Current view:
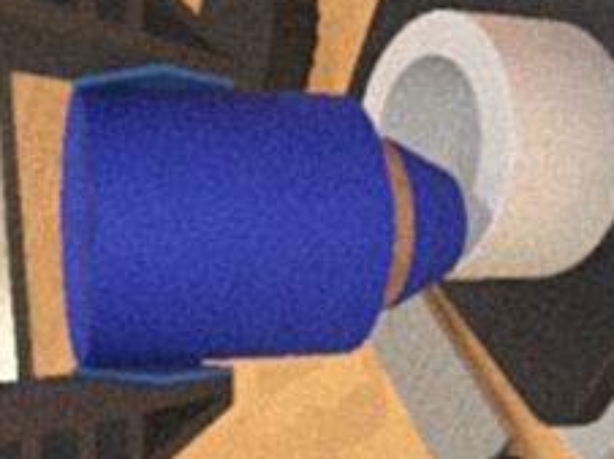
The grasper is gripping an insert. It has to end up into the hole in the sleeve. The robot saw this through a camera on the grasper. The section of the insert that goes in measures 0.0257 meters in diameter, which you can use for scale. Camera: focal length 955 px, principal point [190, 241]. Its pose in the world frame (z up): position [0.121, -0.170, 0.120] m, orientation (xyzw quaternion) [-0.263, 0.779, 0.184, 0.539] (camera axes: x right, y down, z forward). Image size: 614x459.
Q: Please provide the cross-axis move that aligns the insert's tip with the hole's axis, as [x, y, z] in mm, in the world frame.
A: [13.0, -5.5, 0.0]

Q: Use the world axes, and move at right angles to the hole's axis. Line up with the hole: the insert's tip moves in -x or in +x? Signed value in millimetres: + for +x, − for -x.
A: 13.0

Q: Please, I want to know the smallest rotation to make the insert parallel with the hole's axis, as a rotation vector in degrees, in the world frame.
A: [5, -5, 0]

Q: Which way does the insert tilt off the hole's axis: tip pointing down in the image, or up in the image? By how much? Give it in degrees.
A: Up, 1 deg

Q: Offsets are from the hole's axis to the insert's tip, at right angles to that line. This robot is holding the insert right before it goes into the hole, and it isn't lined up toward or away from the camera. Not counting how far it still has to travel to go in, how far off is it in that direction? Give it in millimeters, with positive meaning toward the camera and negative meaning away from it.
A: +7.8 mm

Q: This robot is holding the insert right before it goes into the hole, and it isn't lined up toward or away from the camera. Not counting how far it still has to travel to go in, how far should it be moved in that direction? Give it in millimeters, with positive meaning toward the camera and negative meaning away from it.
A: -7.8 mm

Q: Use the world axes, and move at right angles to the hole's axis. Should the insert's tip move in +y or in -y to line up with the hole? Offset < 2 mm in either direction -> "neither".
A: -y

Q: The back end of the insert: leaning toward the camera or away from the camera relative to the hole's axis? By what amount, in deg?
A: Away, 7 deg

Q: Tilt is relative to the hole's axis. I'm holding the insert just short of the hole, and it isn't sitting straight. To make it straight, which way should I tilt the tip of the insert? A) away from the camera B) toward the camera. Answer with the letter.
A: A
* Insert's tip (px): [439, 223]
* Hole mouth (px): [424, 146]
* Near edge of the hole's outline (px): [481, 143]
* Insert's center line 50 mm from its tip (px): [110, 227]
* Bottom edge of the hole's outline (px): [420, 236]
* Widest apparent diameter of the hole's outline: 183 px
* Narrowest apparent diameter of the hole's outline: 105 px
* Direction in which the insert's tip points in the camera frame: [0.97, -0.02, 0.24]
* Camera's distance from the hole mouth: 15.7 cm
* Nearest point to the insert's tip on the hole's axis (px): [412, 145]
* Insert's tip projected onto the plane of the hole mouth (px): [450, 223]
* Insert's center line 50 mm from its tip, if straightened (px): [120, 221]
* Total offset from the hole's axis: 14.1 mm
